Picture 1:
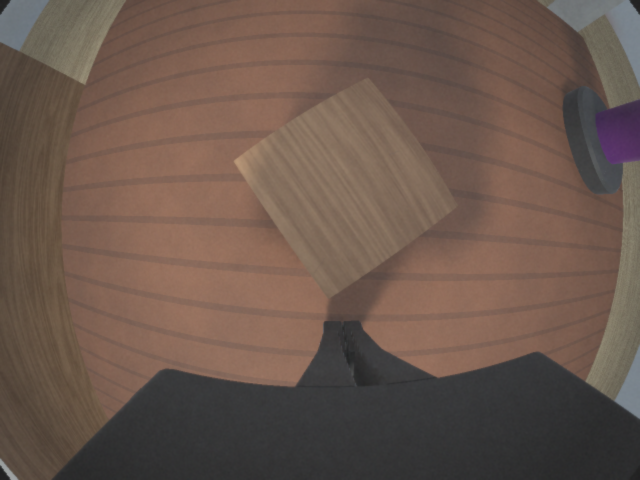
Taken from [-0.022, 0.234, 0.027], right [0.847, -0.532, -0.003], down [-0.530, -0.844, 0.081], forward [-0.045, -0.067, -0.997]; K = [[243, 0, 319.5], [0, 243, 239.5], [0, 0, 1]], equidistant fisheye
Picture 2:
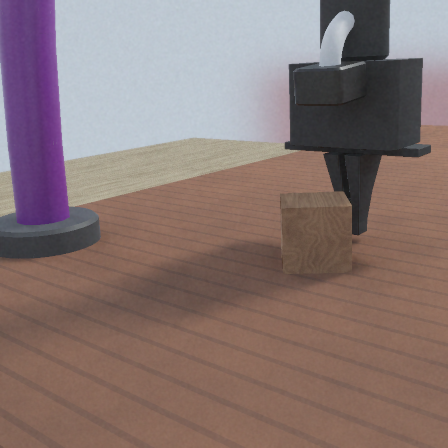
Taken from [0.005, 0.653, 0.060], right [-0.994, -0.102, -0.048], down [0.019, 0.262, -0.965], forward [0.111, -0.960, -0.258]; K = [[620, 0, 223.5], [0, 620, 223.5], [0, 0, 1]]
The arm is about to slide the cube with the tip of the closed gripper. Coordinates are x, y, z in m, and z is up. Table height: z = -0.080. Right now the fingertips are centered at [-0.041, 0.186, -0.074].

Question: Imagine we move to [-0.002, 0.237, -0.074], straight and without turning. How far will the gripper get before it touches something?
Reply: About 0.018 m
